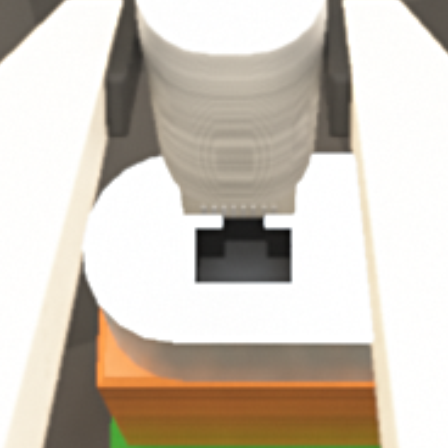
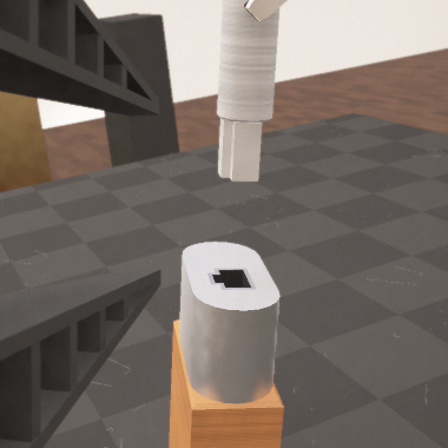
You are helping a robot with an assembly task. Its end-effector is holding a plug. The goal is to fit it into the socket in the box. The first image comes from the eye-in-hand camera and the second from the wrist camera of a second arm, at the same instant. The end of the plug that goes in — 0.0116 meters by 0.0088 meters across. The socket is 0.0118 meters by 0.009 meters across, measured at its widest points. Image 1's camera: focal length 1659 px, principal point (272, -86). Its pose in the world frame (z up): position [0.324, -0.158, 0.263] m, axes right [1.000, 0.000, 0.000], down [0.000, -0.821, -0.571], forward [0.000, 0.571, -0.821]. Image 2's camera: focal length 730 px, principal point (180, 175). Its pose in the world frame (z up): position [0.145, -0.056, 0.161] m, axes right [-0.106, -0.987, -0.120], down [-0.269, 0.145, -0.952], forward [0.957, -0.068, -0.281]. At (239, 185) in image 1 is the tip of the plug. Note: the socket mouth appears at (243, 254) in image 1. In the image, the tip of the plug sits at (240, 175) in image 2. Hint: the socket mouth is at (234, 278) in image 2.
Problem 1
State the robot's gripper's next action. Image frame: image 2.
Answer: It's lined up and straight, so guide it straight in.
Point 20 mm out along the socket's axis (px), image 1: (240, 207)
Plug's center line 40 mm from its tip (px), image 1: (233, 42)
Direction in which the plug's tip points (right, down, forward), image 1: [-0.01, 0.44, 0.90]
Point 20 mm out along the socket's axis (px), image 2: (238, 206)
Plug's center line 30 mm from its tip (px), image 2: (247, 56)
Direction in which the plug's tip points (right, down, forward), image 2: [-0.04, 0.96, 0.26]
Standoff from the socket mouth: 28 mm
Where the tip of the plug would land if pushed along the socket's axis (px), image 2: (234, 278)
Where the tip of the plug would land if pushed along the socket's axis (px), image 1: (243, 254)
